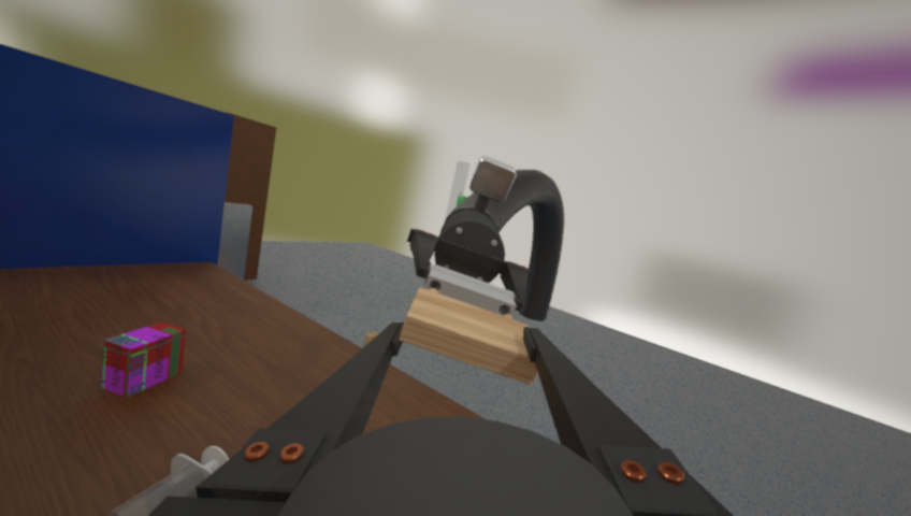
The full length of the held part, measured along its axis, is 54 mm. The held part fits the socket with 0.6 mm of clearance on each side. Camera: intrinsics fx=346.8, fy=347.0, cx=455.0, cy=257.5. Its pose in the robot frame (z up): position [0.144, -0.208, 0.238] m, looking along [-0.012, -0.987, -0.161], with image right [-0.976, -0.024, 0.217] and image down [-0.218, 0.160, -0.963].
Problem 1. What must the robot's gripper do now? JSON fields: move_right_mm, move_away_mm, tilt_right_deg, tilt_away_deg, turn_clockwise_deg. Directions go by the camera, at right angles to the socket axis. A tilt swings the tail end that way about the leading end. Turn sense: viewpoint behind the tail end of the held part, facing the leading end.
{"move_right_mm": -0.2, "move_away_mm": 0.5, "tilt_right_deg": 0, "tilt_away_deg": 0, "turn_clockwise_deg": 0}

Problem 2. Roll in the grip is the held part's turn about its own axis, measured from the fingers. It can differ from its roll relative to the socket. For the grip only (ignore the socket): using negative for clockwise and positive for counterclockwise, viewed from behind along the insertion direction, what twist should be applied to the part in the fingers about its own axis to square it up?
18.0°

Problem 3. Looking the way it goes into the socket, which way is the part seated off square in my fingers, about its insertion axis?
Clockwise

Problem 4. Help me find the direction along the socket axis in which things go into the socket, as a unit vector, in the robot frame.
[0.00, -1.00, 0.07]

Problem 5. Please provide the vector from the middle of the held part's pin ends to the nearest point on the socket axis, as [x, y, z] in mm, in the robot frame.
[0.1, 0.0, -0.5]

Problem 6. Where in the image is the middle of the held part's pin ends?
[470, 306]

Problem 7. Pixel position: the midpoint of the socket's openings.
[469, 298]

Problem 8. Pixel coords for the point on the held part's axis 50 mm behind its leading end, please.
[470, 346]

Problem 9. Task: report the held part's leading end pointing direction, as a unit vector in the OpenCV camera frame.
[0.04, -0.22, 0.97]

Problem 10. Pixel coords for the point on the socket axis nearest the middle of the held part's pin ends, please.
[469, 306]

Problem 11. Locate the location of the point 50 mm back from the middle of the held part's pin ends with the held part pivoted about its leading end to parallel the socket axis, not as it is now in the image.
[470, 347]

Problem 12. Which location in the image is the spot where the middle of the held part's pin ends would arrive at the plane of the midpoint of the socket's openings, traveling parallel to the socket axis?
[470, 298]
